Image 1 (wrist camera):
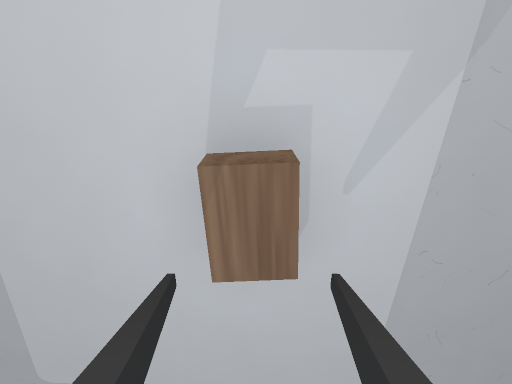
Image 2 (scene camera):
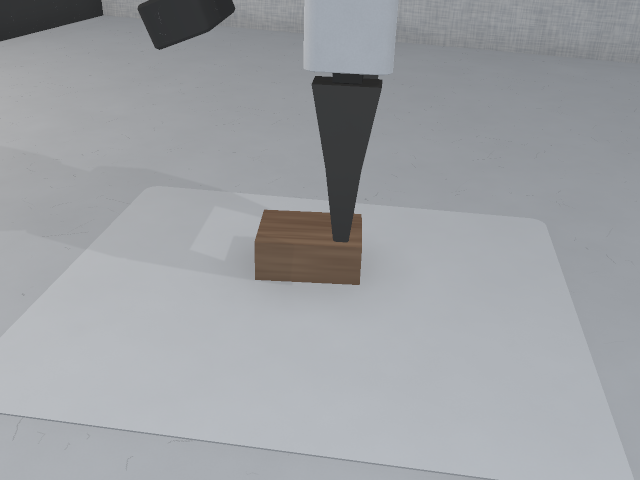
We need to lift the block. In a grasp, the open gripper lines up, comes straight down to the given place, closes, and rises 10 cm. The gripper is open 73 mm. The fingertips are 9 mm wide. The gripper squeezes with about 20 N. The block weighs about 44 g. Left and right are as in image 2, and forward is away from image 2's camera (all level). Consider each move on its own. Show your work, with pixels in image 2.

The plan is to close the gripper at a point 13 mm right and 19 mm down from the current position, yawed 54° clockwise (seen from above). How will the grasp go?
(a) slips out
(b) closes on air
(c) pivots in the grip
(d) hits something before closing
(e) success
Open fingertips: [314, 252] and [413, 227]
Their height above the table: 19 mm
Way in: a finger hits the block at [314, 246].
Answer: d

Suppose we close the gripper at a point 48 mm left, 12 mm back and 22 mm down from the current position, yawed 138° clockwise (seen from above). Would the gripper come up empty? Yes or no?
Open fingertips: [234, 228] and [298, 277]
Their height above the table: 16 mm
Way in: clear.
The fingers overlap it by 10 mm from their tips.
They meet a corner or a slope.
That's too steep for friction to hold.
Answer: Yes

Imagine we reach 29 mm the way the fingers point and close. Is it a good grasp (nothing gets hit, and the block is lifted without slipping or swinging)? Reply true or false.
Open fingertips: [339, 284] and [347, 228]
Their height above the table: 8 mm
Way in: clear.
The fingers overlap it by 17 mm from their tips.
Width at the pads: 45 mm
Once gripped, the pads press on it head-on.
Weight: about 44 g
Center of mass: [310, 245], 21 mm horizontally from the middle of where it's gripped
The pads can hold that.
Answer: true
